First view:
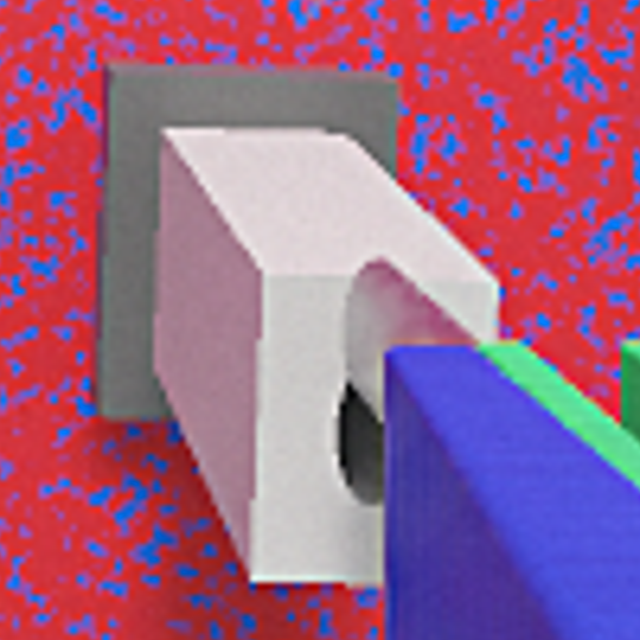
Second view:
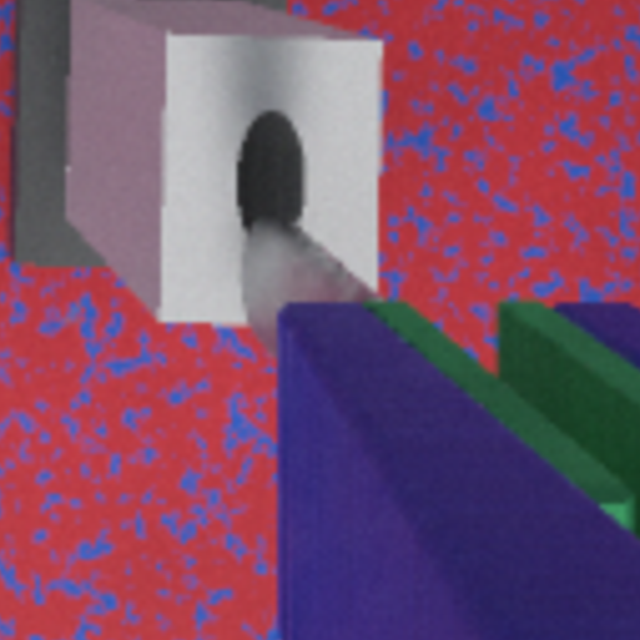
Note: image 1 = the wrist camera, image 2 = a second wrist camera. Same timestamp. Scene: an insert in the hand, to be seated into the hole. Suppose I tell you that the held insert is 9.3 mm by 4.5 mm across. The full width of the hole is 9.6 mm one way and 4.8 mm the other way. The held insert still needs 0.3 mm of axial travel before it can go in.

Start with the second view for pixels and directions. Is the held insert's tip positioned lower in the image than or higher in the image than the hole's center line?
lower
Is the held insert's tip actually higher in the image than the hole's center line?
no
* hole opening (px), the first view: [374, 431]
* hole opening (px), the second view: [271, 181]
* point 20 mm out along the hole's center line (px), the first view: [448, 538]
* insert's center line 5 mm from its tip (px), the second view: [288, 293]
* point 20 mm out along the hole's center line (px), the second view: [341, 224]
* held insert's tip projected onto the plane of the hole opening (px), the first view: [375, 329]
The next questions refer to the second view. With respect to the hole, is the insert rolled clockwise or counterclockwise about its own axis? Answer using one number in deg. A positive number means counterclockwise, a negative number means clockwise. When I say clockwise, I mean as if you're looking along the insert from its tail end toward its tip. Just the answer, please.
1.9
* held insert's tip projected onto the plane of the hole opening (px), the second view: [271, 276]
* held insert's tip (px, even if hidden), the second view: [272, 277]
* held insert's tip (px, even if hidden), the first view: [377, 330]
